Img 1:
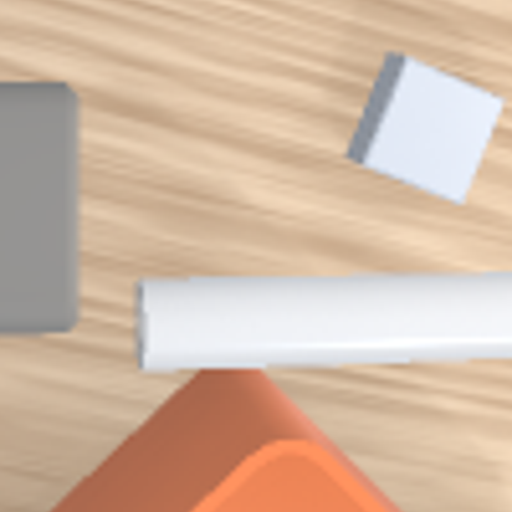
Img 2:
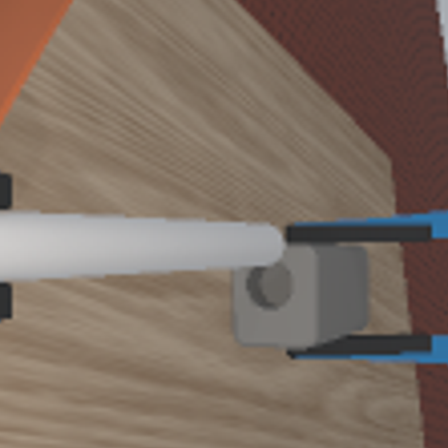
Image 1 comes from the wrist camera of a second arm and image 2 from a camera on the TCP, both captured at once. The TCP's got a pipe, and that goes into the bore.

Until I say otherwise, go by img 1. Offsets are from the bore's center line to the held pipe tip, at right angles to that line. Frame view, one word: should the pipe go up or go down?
up
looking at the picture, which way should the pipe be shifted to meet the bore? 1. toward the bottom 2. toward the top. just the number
2
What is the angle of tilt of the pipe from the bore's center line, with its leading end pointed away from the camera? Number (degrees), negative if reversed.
0
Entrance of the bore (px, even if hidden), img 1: [72, 233]
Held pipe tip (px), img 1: [139, 324]
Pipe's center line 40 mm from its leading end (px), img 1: [481, 315]
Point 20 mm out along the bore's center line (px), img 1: [249, 231]
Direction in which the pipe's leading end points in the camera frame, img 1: [-0.97, 0.00, -0.26]
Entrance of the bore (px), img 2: [268, 285]
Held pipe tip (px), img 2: [264, 244]
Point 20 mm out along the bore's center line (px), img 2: [238, 288]
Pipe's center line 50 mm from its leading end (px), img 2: [176, 245]
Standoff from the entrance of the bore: 7.2 mm
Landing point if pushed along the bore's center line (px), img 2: [274, 244]
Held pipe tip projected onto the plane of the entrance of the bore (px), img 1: [74, 325]
